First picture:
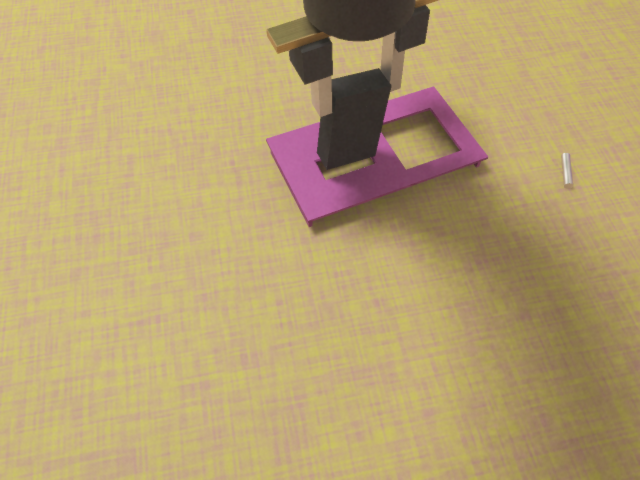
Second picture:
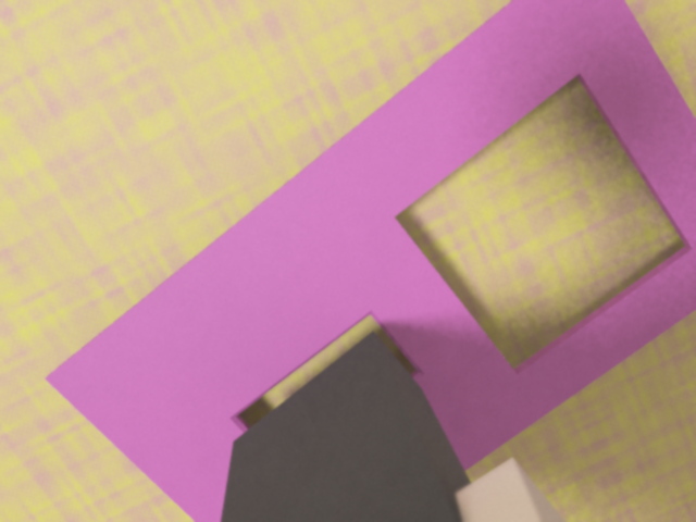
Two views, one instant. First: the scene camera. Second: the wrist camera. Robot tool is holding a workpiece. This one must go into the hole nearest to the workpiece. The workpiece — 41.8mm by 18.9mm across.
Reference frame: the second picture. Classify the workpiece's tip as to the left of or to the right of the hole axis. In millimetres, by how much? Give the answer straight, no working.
0 mm
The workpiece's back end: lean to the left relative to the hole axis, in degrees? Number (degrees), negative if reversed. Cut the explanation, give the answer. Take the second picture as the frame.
-3
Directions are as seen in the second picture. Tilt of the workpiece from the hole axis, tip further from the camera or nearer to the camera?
Further
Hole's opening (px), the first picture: (345, 161)
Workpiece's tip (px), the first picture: (346, 154)
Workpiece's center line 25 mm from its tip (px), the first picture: (349, 131)
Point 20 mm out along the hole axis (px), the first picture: (346, 144)
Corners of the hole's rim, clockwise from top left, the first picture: (315, 160), (364, 144), (375, 162), (325, 179)
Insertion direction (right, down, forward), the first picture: [-0.02, 0.53, 0.85]
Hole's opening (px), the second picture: (327, 396)
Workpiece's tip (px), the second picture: (328, 414)
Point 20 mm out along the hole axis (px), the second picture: (329, 440)
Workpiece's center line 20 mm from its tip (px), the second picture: (335, 460)
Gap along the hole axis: 9 mm
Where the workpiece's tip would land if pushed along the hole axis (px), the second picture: (327, 396)
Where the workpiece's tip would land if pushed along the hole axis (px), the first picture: (345, 161)
